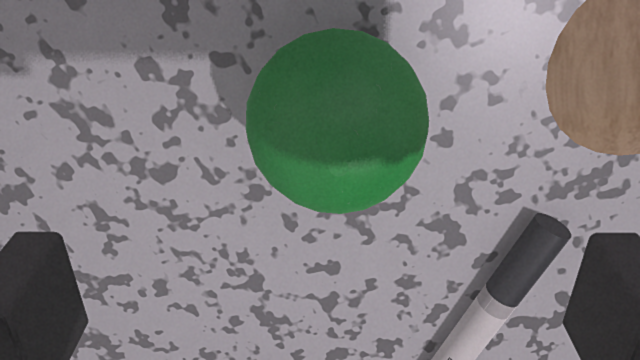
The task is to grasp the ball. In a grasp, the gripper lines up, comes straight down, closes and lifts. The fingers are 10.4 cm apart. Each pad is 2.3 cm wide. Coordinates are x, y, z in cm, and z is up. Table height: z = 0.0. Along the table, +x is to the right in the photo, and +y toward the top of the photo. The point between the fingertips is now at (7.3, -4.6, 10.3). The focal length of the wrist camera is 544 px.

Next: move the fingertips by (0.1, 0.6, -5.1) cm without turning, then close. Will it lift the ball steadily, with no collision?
No.

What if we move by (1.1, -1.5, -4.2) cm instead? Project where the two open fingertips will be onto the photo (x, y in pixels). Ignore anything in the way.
(183, 221) and (543, 221)

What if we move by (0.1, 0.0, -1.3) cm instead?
(102, 242) and (556, 242)
